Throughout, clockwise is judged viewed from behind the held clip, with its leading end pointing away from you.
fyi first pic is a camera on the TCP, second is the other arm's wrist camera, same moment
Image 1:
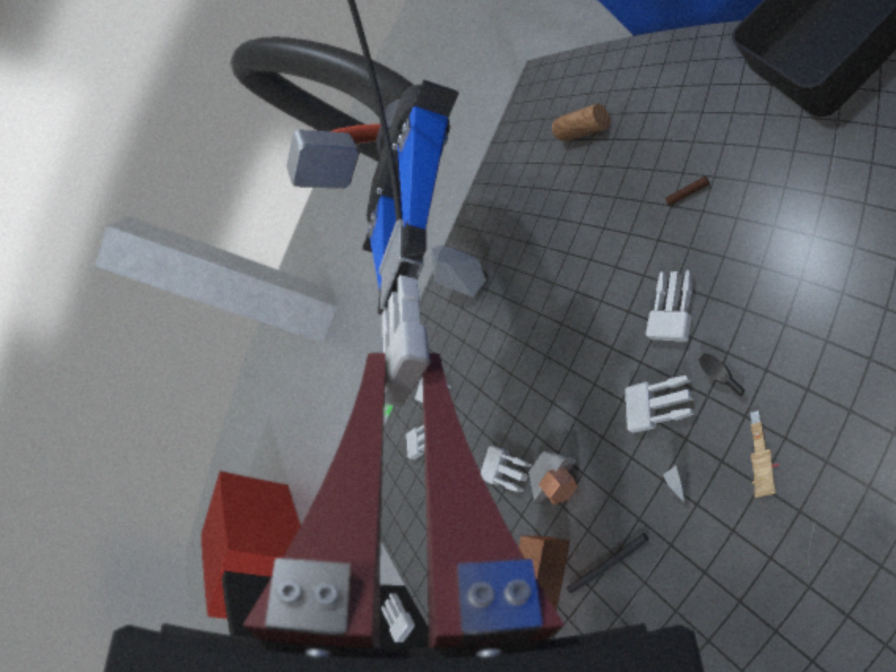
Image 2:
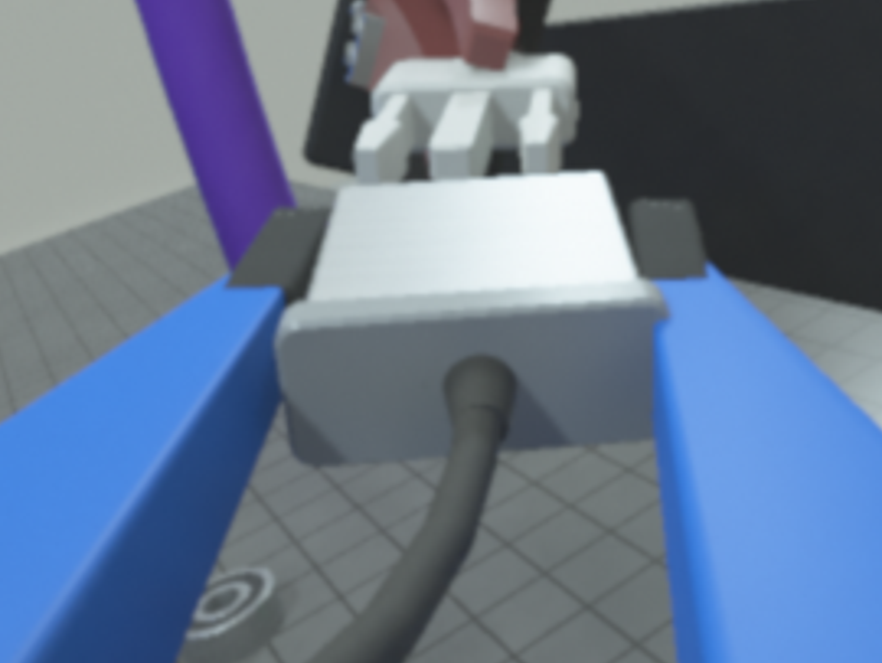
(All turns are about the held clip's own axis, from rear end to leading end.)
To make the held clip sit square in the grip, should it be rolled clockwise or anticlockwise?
anticlockwise
